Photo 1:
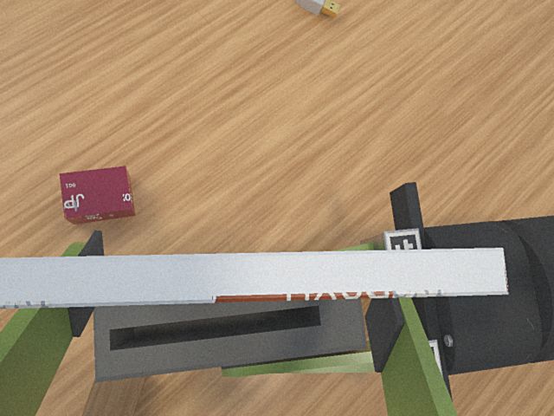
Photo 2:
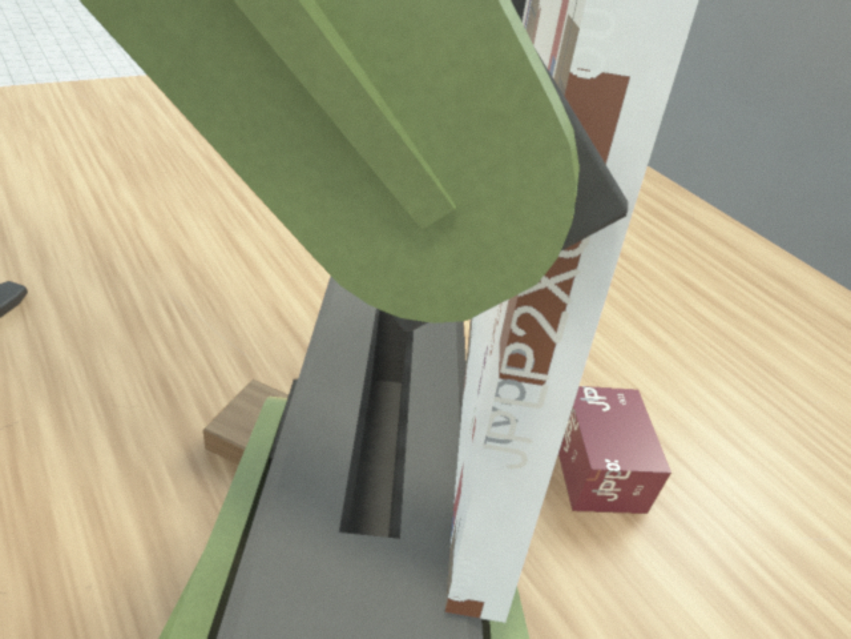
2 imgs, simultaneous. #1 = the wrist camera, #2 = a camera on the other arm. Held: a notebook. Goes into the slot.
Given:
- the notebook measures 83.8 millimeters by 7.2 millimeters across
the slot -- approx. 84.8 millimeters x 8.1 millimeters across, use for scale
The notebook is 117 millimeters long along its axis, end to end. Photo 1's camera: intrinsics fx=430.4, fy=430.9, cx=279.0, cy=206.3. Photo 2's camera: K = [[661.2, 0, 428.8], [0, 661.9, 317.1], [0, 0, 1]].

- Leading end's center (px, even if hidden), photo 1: (242, 282)
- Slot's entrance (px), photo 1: (217, 327)
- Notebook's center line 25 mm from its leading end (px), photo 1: (242, 282)
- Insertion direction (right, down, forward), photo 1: [-0.08, 0.18, 0.98]
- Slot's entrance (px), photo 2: (390, 354)
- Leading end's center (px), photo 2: (483, 401)
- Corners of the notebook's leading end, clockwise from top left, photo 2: (474, 286), (501, 290), (500, 622), (448, 613)
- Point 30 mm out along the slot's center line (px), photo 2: (409, 202)
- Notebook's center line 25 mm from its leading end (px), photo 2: (512, 271)
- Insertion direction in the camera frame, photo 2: [-0.13, 0.85, 0.51]
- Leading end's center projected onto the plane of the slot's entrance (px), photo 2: (482, 404)
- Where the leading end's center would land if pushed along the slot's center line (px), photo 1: (242, 282)
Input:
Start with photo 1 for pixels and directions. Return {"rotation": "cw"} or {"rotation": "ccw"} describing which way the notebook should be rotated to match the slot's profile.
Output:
{"rotation": "ccw"}
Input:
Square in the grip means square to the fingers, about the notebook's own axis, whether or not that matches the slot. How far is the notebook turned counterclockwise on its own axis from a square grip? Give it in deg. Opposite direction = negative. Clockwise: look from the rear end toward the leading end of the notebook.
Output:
9
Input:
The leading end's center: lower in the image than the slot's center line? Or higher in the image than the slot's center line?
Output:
Higher
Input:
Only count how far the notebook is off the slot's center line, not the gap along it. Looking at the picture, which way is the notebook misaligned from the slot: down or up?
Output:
Up
